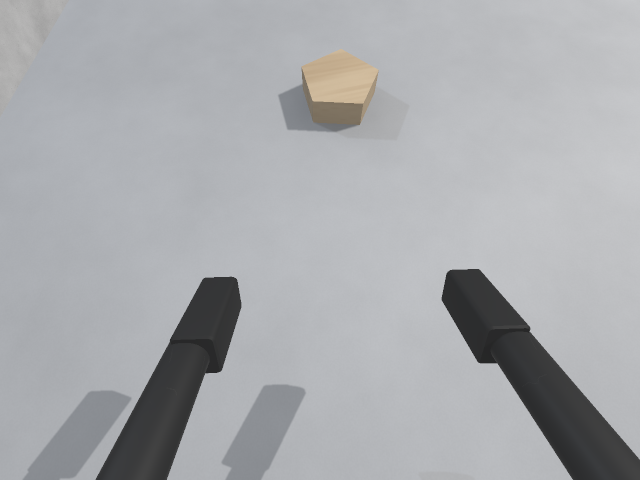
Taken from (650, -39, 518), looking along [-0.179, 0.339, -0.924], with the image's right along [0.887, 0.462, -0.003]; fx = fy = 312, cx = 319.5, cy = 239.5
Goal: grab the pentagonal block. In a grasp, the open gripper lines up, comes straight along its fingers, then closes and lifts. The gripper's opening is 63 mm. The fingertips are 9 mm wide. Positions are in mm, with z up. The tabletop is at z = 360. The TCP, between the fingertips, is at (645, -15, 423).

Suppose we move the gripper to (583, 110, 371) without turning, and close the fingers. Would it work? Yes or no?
Yes

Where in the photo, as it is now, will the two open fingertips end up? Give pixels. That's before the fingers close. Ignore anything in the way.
(286, 92) and (385, 89)

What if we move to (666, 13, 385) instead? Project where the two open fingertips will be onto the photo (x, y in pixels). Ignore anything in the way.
(337, 277) and (479, 272)

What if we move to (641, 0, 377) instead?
(273, 282) and (409, 278)

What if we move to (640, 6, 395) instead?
(273, 258) and (423, 253)
